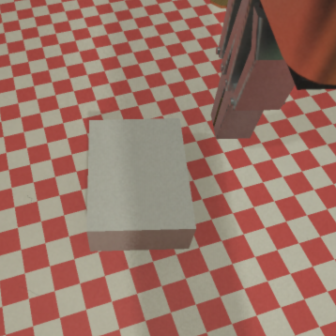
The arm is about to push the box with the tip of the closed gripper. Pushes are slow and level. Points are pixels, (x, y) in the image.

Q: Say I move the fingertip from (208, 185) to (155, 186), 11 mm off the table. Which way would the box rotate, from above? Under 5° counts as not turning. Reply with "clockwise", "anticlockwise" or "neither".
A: neither
